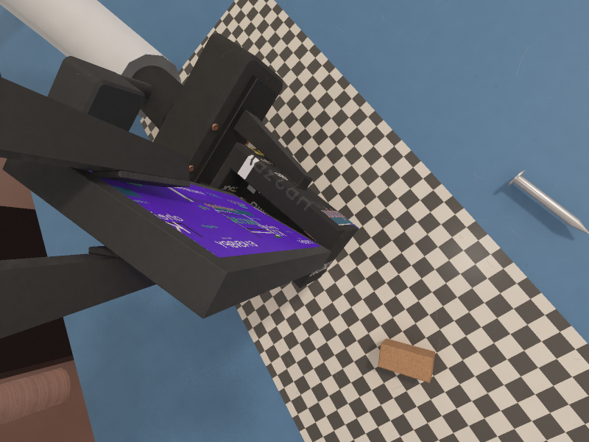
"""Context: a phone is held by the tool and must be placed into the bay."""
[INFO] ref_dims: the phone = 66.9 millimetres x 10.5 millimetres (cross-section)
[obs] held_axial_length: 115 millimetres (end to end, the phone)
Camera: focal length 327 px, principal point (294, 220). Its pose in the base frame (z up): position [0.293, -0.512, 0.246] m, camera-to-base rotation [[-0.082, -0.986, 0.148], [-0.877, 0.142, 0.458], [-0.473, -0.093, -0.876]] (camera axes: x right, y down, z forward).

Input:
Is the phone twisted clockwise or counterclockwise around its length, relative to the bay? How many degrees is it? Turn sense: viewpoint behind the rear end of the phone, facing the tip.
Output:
counterclockwise, 10°
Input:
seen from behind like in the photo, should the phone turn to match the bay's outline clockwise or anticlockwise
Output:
clockwise
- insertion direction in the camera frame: [0.39, -0.01, 0.92]
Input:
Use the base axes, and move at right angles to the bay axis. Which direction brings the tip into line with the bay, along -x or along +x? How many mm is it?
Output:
+x, 10 mm
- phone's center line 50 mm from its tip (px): (233, 225)
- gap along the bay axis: 4 mm
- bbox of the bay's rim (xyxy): [217, 168, 317, 264]
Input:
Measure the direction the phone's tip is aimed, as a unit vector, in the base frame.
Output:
[0.07, 0.20, -0.98]
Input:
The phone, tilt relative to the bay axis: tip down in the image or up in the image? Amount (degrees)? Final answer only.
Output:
down, 3°
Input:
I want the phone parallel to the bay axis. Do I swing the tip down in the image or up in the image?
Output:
up
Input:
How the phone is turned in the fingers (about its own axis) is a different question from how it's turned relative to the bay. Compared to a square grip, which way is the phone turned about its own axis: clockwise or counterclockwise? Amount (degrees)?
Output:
clockwise, 26°
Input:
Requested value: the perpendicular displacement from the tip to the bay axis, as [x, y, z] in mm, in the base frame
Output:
[9.6, 7.7, 1.7]
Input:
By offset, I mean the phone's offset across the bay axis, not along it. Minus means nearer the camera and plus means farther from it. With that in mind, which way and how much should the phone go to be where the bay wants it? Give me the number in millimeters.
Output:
+9 mm
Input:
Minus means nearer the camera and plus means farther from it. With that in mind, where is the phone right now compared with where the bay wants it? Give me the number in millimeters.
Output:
-9 mm
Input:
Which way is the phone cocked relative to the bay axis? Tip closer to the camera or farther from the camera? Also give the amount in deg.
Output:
farther, 7°
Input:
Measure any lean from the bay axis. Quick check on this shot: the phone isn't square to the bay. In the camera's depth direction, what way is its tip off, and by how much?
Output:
Away from the camera, 7°
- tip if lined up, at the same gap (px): (260, 214)
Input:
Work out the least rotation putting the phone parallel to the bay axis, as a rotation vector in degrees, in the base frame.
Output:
[-7, -3, -1]
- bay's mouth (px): (264, 214)
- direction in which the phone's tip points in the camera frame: [0.28, 0.05, 0.96]
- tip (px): (275, 229)
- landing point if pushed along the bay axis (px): (278, 228)
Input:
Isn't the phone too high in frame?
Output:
No
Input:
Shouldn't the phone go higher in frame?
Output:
Yes
